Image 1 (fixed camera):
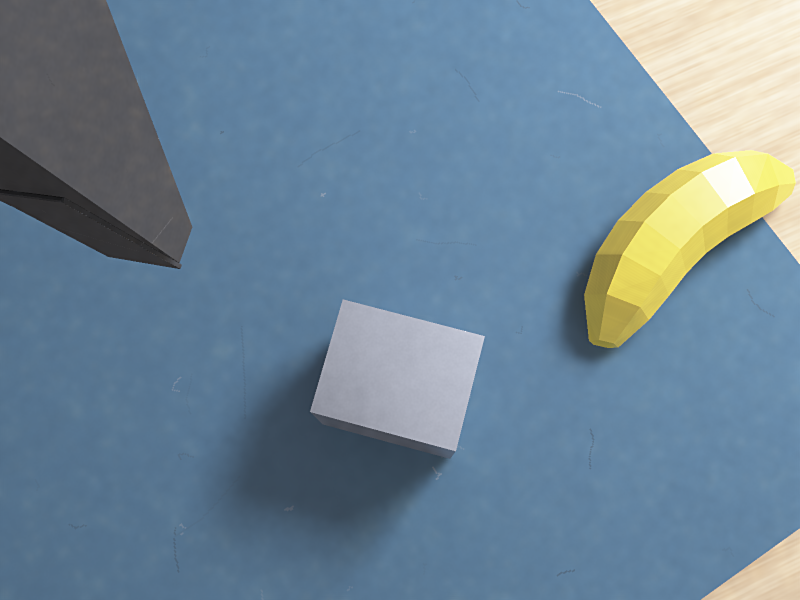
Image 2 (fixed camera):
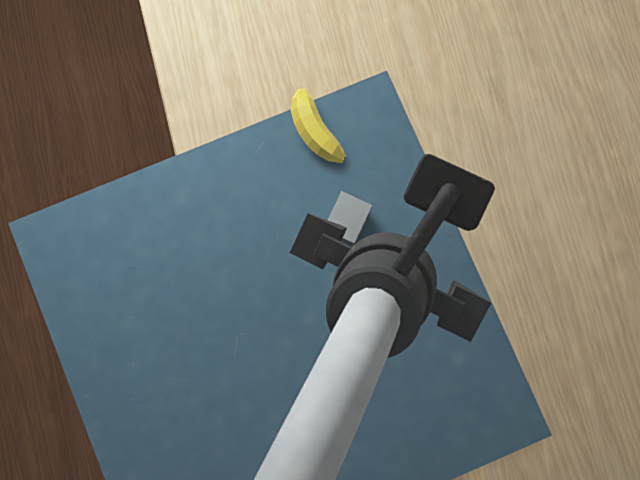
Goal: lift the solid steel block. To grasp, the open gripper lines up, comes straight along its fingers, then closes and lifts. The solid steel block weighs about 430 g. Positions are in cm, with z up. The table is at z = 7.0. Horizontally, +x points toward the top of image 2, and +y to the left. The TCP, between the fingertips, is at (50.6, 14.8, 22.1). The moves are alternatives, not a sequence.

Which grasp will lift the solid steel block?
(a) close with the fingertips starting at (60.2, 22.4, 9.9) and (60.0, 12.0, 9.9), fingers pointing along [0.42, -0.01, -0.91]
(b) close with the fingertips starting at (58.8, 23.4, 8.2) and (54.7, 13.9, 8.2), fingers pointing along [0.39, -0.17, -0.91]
(b)

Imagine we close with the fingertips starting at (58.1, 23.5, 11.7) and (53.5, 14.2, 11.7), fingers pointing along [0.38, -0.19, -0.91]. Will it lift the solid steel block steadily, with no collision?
No.

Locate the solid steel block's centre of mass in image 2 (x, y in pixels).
(347, 220)
